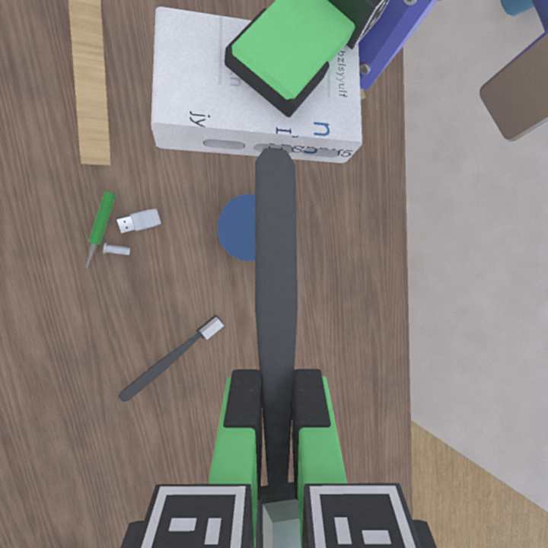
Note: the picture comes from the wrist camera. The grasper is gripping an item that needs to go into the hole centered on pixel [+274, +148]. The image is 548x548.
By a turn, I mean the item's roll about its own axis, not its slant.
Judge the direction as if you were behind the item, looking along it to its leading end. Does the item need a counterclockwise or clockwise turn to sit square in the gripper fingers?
counterclockwise
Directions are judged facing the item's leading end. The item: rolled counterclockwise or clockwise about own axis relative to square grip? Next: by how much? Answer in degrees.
counterclockwise, 16°
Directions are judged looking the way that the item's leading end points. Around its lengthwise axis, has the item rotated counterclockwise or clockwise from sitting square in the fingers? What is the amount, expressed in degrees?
clockwise, 16°
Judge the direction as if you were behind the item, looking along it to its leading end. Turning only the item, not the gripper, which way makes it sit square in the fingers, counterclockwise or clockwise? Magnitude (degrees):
counterclockwise, 16°
